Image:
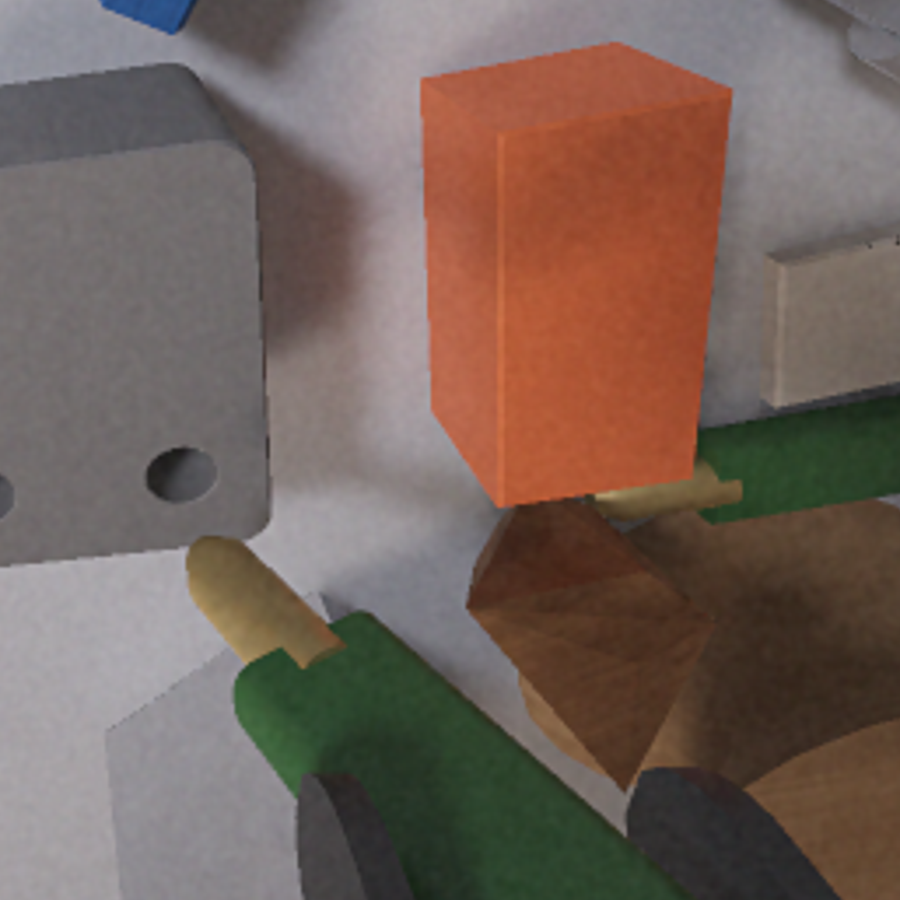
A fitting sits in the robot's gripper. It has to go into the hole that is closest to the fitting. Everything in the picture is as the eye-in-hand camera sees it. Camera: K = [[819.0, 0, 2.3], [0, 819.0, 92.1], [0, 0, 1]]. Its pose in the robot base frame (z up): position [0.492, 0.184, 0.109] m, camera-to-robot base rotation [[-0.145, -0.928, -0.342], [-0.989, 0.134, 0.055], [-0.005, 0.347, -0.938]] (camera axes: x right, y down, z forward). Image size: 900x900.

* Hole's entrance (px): (182, 476)
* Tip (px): (204, 557)
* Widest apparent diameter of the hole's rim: 72 px
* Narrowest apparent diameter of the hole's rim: 55 px
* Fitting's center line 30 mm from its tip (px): (409, 776)
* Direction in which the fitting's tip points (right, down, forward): [-0.30, -0.04, 0.95]
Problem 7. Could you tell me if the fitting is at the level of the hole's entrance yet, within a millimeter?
No
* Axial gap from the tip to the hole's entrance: 1.19 cm
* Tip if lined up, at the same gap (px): (202, 558)
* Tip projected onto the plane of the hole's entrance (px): (183, 475)
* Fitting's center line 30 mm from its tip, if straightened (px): (290, 888)
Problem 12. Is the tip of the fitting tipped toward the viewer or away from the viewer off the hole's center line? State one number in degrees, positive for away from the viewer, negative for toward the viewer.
13
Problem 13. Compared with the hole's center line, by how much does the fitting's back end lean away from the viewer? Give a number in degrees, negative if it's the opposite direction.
-13
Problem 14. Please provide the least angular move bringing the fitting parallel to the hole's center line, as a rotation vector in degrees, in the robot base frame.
[-21, -15, 0]
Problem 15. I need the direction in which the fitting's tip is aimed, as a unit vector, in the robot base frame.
[-0.25, 0.35, -0.90]
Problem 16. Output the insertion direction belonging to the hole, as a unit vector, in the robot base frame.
[0.00, 0.00, -1.00]
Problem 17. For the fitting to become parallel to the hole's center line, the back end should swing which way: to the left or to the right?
Left
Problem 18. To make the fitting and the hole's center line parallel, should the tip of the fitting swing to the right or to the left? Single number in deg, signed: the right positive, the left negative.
22
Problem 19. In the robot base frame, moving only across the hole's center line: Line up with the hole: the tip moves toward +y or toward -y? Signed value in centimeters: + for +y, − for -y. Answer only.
0.02
